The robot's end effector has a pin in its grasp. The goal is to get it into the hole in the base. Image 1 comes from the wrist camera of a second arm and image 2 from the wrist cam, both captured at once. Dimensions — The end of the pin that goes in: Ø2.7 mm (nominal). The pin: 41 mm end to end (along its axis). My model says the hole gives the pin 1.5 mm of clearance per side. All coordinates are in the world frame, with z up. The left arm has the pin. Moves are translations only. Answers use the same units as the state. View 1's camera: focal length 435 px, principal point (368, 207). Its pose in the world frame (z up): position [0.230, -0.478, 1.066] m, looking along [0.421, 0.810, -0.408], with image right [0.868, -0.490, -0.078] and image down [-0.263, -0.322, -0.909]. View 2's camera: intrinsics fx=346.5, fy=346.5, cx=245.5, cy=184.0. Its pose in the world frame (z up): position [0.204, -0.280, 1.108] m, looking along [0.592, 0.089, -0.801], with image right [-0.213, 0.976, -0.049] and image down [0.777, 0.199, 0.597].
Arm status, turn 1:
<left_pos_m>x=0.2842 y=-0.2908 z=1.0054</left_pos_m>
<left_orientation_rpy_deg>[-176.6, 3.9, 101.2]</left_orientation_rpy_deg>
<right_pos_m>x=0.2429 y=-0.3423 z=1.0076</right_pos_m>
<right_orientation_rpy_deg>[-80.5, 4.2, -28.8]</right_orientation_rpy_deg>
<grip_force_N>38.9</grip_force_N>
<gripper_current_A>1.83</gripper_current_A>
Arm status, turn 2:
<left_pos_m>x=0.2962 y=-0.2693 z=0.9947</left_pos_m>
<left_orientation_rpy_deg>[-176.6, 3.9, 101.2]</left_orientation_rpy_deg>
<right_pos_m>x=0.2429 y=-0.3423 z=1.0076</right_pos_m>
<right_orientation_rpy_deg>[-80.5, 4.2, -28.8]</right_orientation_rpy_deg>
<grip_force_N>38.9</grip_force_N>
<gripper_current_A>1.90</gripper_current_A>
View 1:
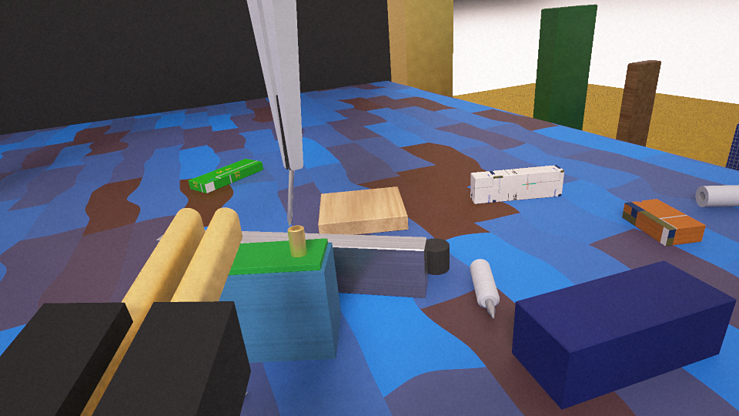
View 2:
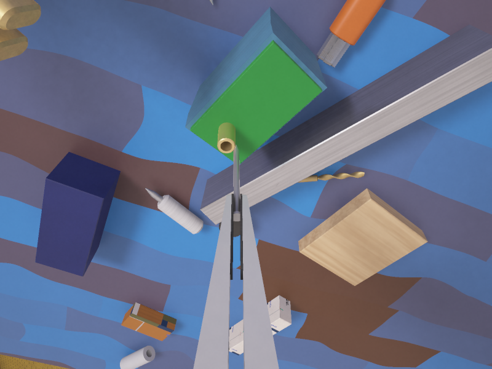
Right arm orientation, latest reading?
[-80.5, 4.2, -28.8]
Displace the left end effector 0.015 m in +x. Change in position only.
x=0.0150 y=0.0000 z=0.0000
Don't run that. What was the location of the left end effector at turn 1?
x=0.2842 y=-0.2908 z=1.0054
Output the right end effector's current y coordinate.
-0.3423 m
